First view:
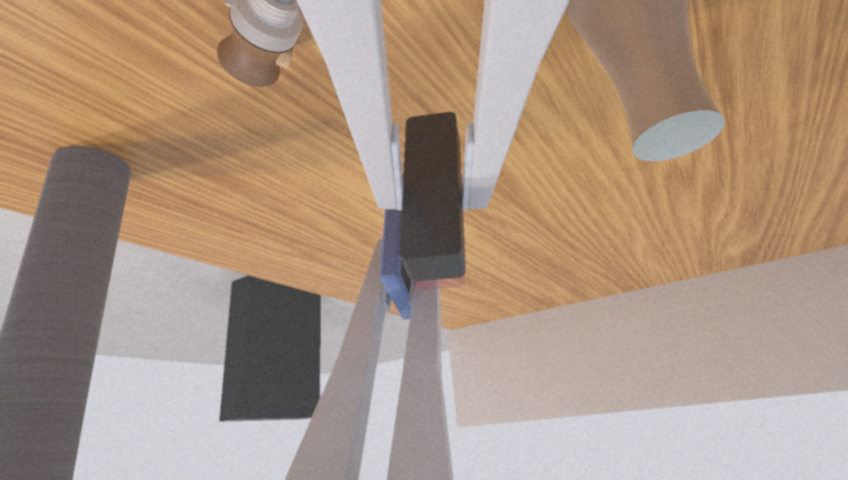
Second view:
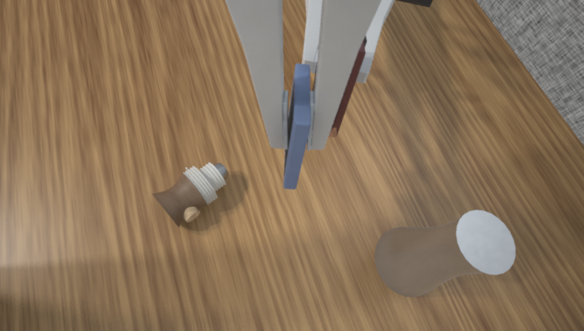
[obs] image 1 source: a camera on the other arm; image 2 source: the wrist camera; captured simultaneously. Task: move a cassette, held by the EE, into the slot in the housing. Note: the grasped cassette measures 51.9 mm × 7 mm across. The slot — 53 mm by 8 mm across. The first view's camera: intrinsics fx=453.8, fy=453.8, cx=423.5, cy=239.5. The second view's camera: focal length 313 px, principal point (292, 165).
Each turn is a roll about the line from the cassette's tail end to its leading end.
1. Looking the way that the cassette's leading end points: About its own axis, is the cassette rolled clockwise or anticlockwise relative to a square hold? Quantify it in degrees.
6° clockwise
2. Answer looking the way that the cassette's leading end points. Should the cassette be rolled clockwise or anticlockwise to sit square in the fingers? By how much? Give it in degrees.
6° anticlockwise
